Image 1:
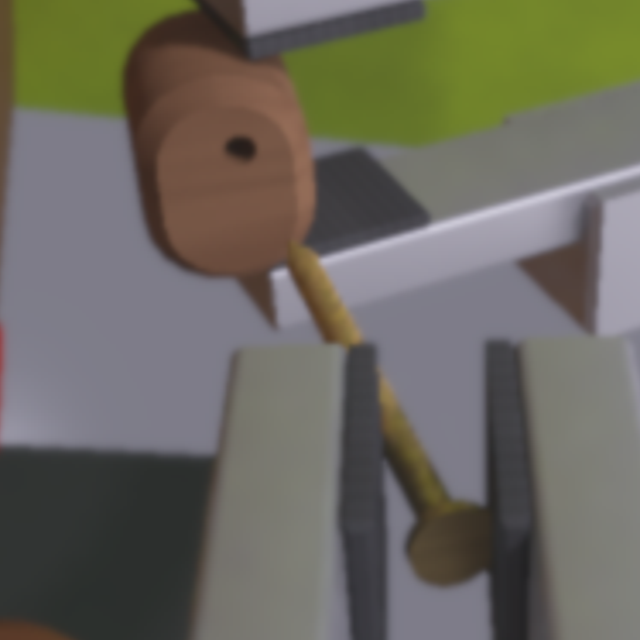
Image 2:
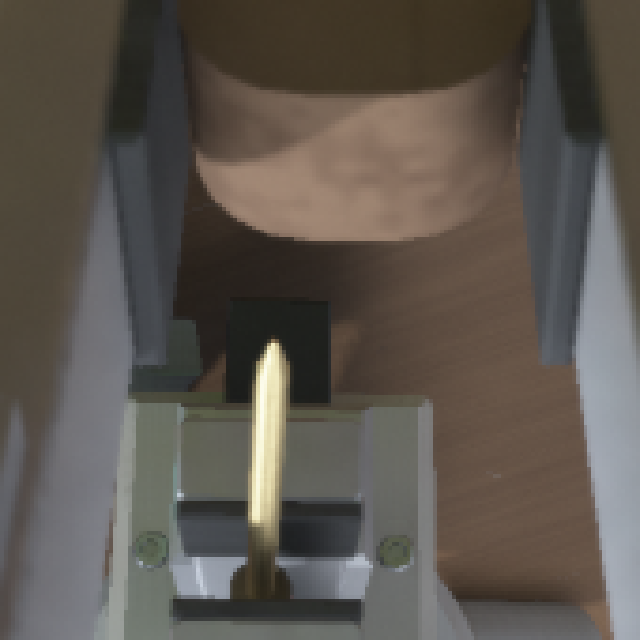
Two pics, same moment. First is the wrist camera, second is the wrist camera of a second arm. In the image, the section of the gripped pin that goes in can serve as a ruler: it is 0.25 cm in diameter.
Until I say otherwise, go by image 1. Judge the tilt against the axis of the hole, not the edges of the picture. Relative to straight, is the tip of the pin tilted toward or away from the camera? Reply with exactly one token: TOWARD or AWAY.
AWAY

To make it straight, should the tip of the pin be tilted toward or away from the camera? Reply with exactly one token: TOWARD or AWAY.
TOWARD

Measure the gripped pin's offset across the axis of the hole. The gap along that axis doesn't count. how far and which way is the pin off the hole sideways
2 mm right

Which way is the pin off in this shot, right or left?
It's off to the right.

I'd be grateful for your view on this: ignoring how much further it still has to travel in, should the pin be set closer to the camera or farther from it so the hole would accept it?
farther

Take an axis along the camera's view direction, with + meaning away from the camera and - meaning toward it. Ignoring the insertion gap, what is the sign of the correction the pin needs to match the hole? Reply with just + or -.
+

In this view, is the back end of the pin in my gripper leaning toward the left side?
No

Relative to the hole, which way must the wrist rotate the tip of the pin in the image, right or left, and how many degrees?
Right, 6 degrees

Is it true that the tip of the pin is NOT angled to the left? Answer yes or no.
no
